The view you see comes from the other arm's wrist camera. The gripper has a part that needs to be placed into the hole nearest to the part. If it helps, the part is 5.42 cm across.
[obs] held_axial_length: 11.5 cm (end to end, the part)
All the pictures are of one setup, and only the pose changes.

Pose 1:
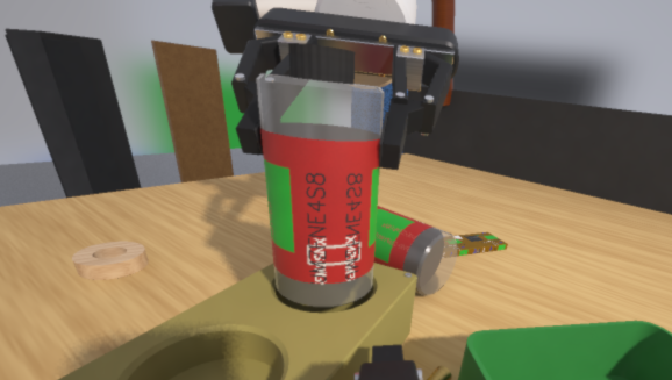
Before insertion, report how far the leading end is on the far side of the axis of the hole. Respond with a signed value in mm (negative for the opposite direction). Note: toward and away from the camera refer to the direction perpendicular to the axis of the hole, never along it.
0.0

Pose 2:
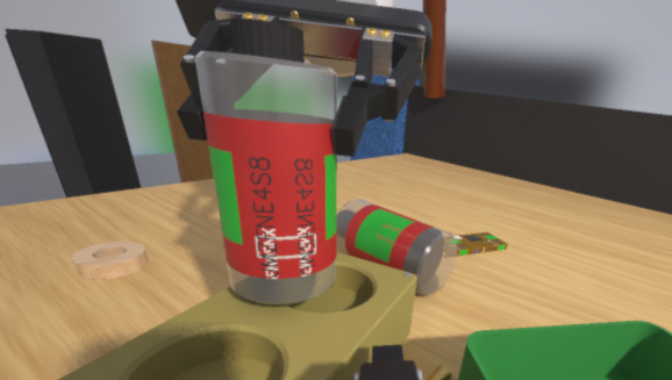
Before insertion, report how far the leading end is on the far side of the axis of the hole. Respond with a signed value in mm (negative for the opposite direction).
-3.2

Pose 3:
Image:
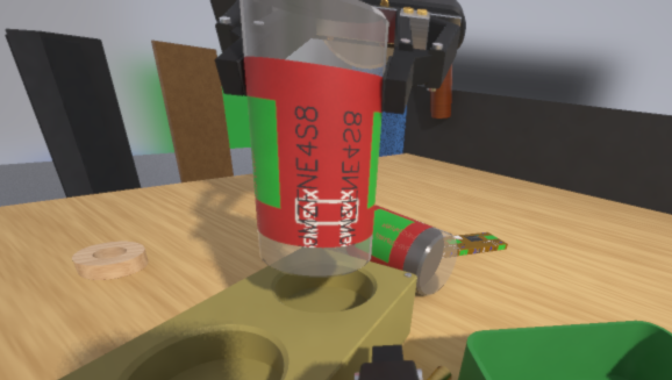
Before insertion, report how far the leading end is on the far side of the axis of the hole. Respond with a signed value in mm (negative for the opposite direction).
-14.3

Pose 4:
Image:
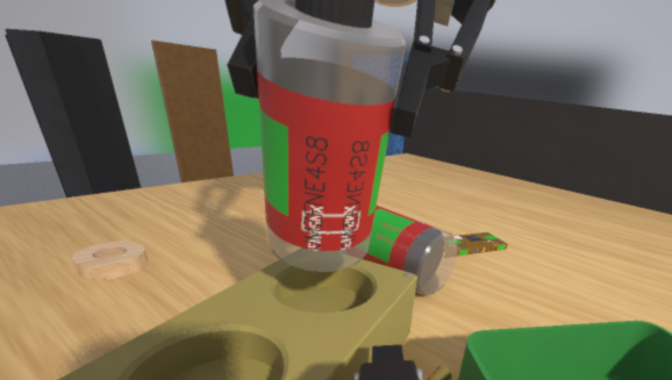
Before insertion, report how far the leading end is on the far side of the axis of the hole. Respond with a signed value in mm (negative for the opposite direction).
+4.5

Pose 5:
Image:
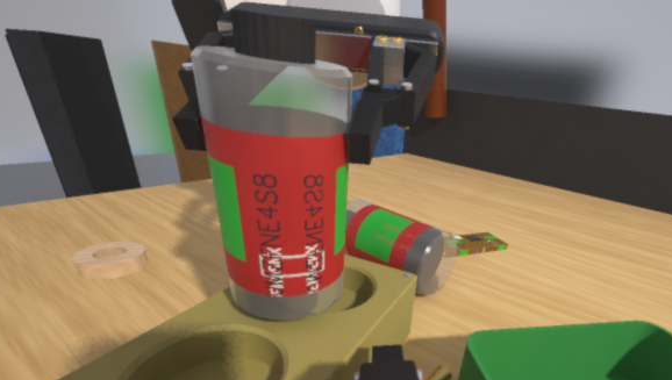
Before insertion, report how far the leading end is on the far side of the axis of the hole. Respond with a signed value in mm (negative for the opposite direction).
-14.6

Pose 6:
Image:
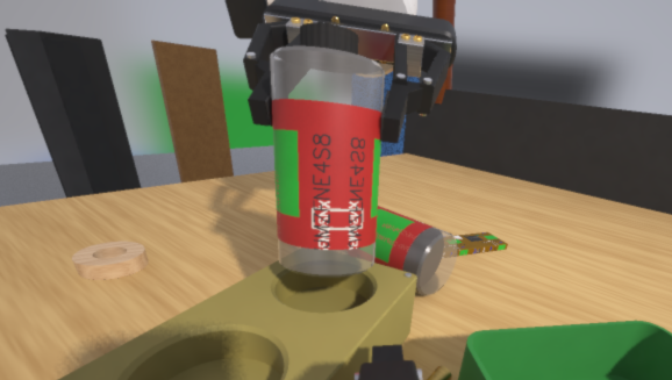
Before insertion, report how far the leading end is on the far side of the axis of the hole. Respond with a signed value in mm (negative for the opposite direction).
+7.6
